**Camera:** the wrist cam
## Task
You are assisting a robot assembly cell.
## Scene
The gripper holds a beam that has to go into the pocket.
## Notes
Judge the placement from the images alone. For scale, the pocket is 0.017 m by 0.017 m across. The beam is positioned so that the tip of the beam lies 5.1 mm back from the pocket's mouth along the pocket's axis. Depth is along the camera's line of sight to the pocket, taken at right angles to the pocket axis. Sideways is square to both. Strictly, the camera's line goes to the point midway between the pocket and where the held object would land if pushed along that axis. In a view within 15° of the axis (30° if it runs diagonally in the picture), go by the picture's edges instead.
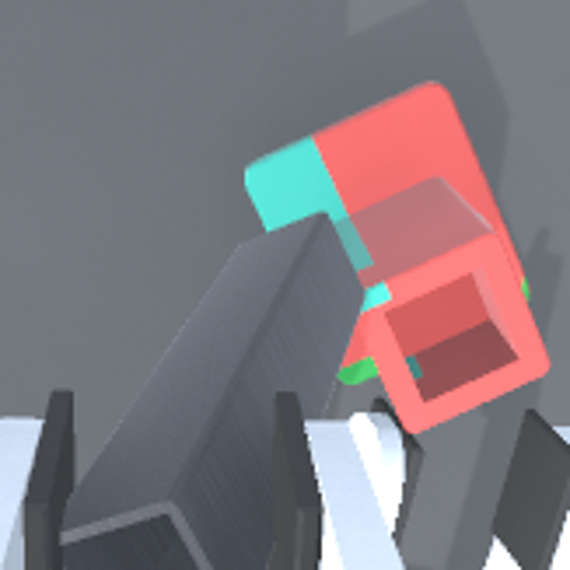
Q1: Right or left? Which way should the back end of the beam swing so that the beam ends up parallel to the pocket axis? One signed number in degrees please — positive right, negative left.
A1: 16.3

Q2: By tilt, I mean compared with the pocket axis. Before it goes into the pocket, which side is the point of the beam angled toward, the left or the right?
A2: It's angled toward the right.

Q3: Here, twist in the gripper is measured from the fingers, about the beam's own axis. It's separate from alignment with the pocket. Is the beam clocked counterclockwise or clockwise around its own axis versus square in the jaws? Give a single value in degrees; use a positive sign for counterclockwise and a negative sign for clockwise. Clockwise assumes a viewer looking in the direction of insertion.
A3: 28.5

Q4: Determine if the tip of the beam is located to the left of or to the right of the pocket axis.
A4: left

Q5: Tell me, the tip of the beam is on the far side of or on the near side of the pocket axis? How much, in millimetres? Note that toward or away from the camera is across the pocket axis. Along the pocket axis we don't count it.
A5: 22 mm to the near side

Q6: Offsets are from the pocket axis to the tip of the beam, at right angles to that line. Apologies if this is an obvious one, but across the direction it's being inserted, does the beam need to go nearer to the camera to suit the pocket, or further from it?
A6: further

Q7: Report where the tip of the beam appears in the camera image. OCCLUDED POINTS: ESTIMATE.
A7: [301, 272]

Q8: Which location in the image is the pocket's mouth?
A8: [453, 336]

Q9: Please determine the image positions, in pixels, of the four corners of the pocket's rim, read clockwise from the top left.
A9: [383, 312], [482, 266], [520, 359], [423, 403]

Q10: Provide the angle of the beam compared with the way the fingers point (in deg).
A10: 16.6

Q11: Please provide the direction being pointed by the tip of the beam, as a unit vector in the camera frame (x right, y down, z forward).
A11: [0.28, -0.41, 0.87]

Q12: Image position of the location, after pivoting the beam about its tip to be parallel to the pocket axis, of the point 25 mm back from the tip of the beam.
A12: [320, 327]

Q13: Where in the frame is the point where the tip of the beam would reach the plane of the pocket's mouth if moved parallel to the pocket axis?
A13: [298, 262]
